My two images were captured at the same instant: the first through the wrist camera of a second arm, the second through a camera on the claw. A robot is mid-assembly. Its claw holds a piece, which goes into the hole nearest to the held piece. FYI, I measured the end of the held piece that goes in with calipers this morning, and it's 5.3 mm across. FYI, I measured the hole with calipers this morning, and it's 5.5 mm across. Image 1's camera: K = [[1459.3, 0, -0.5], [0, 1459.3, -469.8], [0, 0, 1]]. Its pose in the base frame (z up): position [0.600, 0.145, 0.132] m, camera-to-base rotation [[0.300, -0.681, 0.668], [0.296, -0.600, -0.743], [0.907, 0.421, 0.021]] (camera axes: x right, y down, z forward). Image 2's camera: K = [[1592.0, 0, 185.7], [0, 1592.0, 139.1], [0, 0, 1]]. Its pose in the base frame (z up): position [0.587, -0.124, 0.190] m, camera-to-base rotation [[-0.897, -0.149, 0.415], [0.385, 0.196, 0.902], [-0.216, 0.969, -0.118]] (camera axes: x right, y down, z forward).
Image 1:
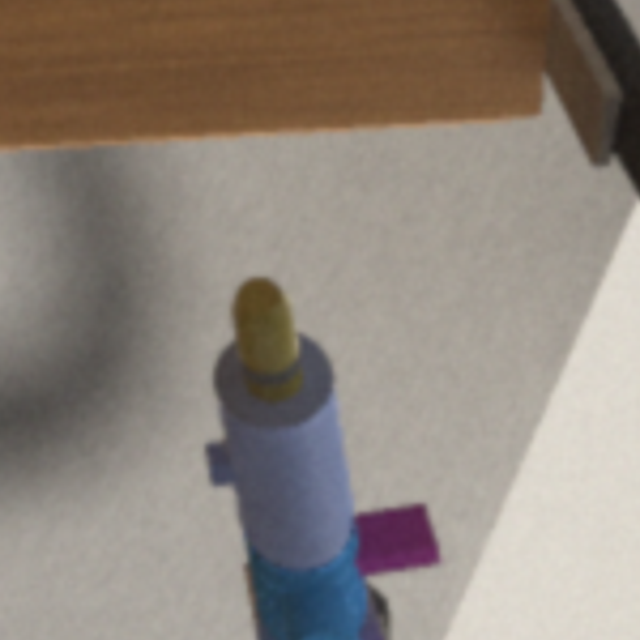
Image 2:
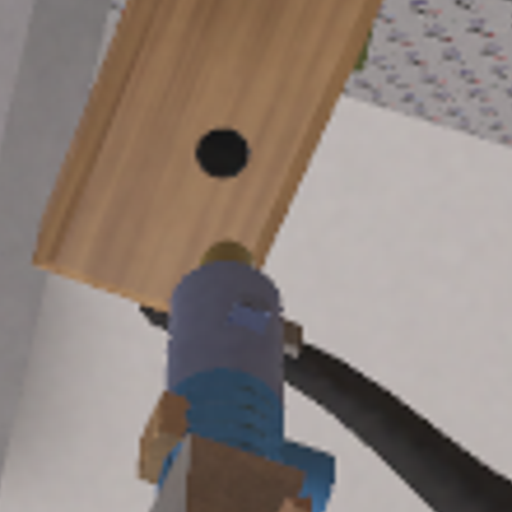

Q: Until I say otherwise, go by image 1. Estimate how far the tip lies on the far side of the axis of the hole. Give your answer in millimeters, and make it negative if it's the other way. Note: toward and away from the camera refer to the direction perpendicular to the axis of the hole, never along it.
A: -1
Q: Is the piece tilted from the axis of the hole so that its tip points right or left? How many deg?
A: left, 7 degrees
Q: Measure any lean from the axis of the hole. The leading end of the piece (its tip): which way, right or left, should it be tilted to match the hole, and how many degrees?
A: Right, 7°
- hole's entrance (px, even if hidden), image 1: (229, 73)
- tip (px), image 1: (258, 295)
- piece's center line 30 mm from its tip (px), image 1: (304, 559)
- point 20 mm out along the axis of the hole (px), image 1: (231, 271)
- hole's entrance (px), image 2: (222, 153)
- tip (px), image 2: (228, 257)
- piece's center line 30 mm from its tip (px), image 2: (221, 456)
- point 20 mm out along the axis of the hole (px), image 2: (225, 228)
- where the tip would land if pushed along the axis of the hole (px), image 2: (224, 173)
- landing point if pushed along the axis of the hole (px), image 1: (257, 80)
